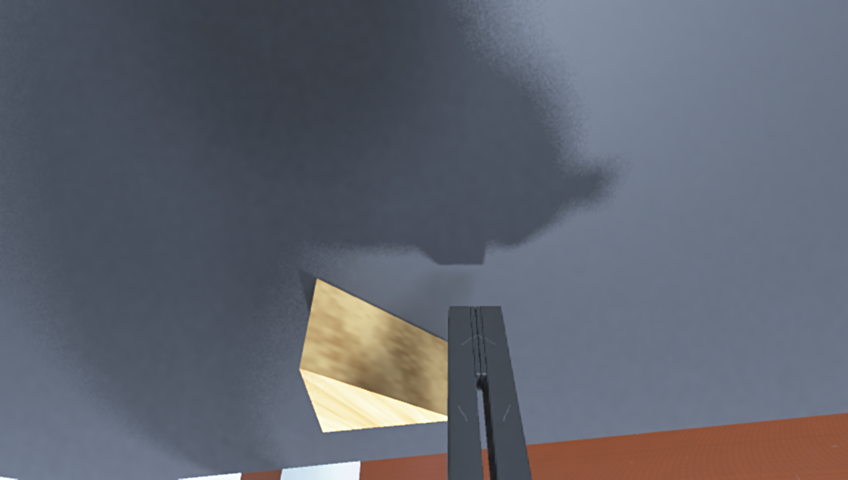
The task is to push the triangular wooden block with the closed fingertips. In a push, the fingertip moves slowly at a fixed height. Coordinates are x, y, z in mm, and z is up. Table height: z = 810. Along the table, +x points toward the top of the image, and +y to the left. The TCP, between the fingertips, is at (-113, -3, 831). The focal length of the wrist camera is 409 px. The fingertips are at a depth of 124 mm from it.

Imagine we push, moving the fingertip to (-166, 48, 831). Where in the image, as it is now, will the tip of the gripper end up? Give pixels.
(335, 379)

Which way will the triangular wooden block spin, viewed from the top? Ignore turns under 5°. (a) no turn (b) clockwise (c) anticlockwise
c
